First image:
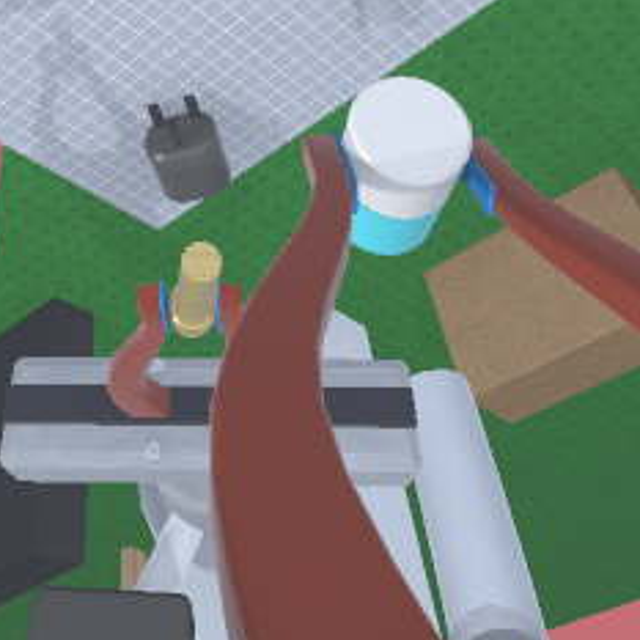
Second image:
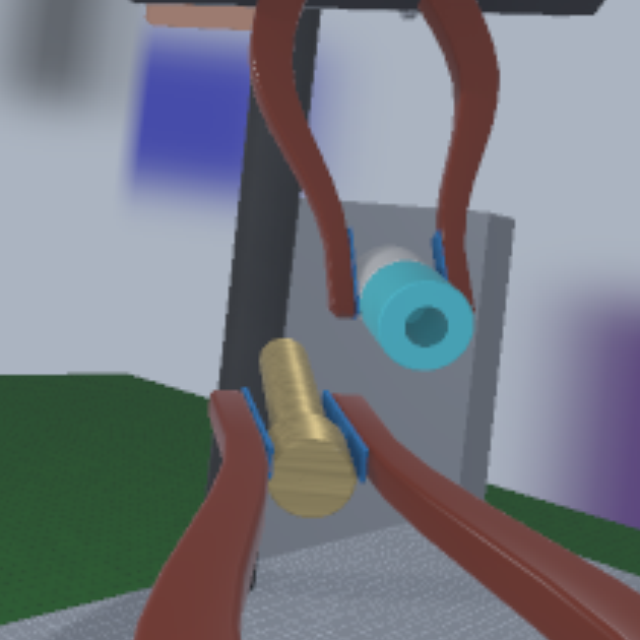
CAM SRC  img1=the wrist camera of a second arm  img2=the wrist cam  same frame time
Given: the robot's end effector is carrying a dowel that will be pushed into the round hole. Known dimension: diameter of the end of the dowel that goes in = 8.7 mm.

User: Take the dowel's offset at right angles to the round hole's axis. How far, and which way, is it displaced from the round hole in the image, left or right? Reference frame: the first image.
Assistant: 33.0 mm left

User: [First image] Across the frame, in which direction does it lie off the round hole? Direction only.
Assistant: left

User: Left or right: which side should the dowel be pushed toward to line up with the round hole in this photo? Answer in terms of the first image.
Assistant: right

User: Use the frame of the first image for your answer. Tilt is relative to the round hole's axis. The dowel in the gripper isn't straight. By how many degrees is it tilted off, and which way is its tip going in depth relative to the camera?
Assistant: 2°, tip toward the camera

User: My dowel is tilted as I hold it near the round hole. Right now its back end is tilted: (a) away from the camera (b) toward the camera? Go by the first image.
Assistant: a

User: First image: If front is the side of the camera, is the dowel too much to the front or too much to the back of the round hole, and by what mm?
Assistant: Too much to the front, 9.7 mm.

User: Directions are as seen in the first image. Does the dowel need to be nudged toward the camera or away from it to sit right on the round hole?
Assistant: Away from it

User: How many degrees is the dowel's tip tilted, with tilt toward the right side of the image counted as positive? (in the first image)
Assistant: 4°

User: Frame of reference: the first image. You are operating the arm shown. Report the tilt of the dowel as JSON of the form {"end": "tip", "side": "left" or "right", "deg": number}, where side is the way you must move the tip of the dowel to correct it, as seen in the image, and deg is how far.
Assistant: {"end": "tip", "side": "left", "deg": 4}

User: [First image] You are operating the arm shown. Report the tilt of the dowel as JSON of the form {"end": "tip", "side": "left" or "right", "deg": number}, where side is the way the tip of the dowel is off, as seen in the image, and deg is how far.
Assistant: {"end": "tip", "side": "right", "deg": 4}
